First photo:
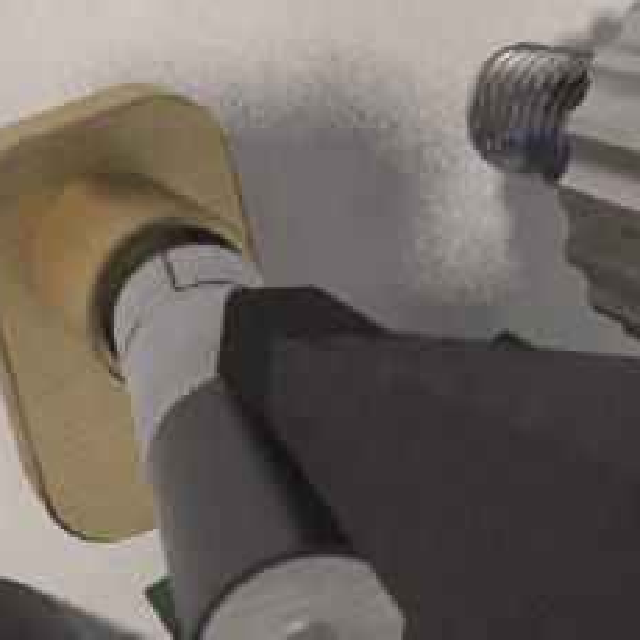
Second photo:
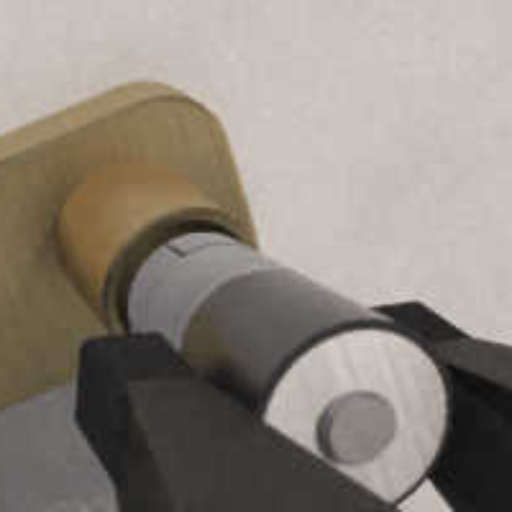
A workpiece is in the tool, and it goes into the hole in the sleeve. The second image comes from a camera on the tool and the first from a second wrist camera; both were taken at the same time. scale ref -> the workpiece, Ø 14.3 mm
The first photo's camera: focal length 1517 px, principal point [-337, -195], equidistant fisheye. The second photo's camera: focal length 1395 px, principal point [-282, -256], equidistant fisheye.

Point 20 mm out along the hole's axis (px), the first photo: [259, 371]
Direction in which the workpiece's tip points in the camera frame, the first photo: [0.18, -0.09, 0.98]
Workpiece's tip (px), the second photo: [197, 302]
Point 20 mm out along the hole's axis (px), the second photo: [258, 362]
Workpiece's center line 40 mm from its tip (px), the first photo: [274, 556]
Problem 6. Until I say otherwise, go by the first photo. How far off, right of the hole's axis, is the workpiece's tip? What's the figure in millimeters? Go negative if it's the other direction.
0.0
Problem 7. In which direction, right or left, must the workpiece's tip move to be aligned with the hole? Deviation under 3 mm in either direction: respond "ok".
ok
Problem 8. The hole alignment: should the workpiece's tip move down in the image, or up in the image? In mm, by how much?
0.0 mm
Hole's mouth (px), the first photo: [177, 304]
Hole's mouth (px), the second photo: [185, 289]
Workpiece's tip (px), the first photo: [191, 315]
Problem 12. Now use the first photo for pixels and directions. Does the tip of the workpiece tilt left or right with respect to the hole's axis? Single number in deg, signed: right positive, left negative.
11.1
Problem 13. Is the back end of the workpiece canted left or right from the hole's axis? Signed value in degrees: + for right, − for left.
-11.1
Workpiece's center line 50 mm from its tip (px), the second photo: [356, 425]
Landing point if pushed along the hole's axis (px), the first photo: [177, 304]
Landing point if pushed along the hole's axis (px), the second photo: [185, 289]
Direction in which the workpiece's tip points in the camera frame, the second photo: [0.12, 0.22, 0.97]
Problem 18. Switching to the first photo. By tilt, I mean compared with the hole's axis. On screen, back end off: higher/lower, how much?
Lower, 7.3°
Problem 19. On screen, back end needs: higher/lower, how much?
Higher, 7.3°
